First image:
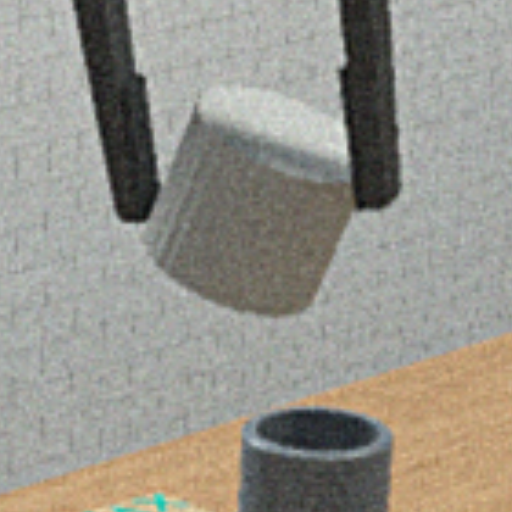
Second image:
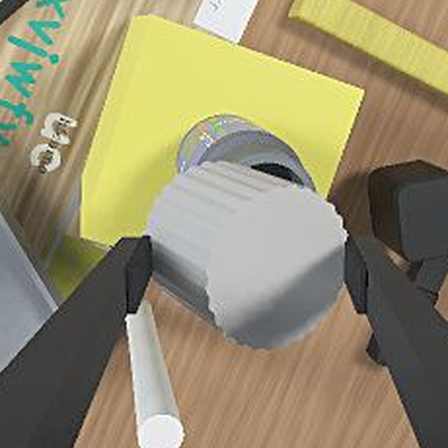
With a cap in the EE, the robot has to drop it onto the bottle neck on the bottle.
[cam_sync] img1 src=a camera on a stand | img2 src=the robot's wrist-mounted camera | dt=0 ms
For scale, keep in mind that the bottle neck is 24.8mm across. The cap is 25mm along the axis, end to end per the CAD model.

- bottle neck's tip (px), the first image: (317, 430)
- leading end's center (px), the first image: (228, 266)
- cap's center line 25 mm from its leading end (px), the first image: (284, 134)
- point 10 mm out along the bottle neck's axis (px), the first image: (320, 372)
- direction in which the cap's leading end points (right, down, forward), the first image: [-0.32, 0.80, 0.50]
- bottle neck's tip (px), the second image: (266, 205)
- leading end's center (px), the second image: (211, 233)
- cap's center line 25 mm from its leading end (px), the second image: (280, 268)
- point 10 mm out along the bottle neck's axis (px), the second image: (276, 215)
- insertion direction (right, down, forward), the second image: [-0.19, -0.20, 0.96]
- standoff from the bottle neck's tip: 25 mm
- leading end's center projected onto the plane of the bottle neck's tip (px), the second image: (195, 206)
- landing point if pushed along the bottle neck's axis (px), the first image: (221, 413)
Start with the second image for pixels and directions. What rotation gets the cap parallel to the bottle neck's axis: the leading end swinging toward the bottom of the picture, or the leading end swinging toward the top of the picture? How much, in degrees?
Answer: down, 1 deg
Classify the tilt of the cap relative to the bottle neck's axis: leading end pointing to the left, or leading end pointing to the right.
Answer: left
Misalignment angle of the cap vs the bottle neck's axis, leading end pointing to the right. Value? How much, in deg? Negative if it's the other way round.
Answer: -20
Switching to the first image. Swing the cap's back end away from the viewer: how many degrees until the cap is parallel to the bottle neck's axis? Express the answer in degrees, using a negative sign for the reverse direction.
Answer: 8
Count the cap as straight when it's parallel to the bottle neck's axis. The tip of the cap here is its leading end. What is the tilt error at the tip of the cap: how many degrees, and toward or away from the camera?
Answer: 8° away from the camera
